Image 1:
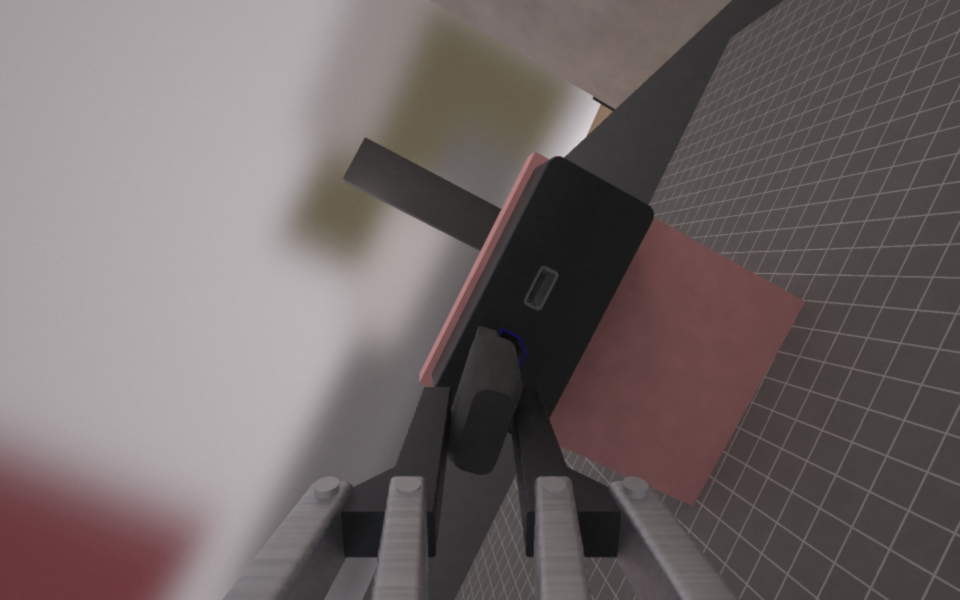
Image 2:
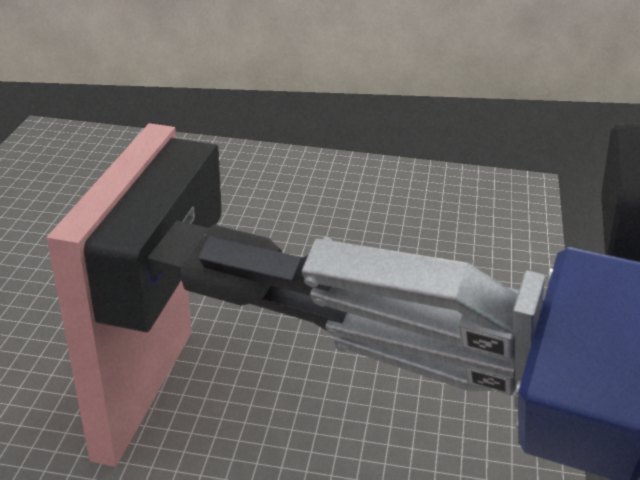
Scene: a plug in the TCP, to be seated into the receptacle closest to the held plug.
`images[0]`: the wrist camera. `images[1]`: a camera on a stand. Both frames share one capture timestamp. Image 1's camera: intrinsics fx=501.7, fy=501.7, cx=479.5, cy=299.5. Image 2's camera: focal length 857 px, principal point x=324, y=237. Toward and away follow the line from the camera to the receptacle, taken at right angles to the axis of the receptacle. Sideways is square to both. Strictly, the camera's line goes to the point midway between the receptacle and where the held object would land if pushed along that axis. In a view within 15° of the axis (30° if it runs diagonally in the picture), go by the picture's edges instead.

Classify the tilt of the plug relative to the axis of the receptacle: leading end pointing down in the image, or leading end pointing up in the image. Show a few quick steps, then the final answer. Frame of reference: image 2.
Leading end at x=164, y=247
10 mm back along its center line: x=186, y=253
If it were straight, that would be at x=188, y=251
The difference has a component of 2.0 px down in the image
At about 2.57 px/mm, that's 2.0 / 2.57 = 0.8 mm
Its back end leans asin(0.8 / 10) = 5° that way, so its leading end points up in the image
=> up
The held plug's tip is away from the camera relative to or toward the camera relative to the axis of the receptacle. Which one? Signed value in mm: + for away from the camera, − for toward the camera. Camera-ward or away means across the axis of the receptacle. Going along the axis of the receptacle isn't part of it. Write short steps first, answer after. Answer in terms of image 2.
Image 2: leading end at x=164, y=247, receptacle at x=160, y=260
Image 1: leading end at x=483, y=360, receptacle at x=500, y=367
Let g be the gap along the axis, d the offset away from image 2's camera, and s the offset downward in image 2
s ≈ -5.3 mm
In image 2 it looks 0.5 mm out along the axis: 0.94 g + 0.35 d = 0.5
In image 1 it looks -3.8 mm across the axis (right is positive): 0.99 d - 0.1 s = -3.8
Solving: g = 2.2 mm, d = -4.4 mm
=> -4.4
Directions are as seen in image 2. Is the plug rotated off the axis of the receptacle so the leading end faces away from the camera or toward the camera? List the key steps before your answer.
Leading end at x=164, y=247
10 mm back along its center line: x=186, y=253
If it were straight, that would be at x=188, y=251
The difference has a component of 1.3 px toward the camera
At about 0.85 px/mm, that's 1.3 / 0.85 = 1.5 mm
Its back end leans asin(1.5 / 10) = 9° that way, so its leading end points away from the camera
=> away
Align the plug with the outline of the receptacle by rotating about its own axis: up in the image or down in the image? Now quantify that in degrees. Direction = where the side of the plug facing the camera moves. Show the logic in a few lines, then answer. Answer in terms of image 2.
Across its leading end, its midline runs from x=149, y=266 to x=178, y=229
Matched to the receptacle, that would run from x=148, y=262 to x=179, y=232
So it's rolled about 10° down in the image
=> up, 10°
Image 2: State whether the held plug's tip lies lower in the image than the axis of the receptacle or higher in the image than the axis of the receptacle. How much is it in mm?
higher, 5.3 mm
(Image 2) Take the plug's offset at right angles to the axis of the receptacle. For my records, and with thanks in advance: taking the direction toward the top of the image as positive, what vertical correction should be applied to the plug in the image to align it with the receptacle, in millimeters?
-5.3 mm
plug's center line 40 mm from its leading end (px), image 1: x=484, y=420
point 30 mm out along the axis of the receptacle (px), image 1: x=517, y=395
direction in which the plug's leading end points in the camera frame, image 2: [-0.92, -0.22, 0.34]
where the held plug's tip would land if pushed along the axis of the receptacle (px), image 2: x=159, y=246
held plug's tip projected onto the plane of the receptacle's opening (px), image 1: x=482, y=358
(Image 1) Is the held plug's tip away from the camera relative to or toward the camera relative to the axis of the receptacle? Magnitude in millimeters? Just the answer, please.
toward, 5.6 mm
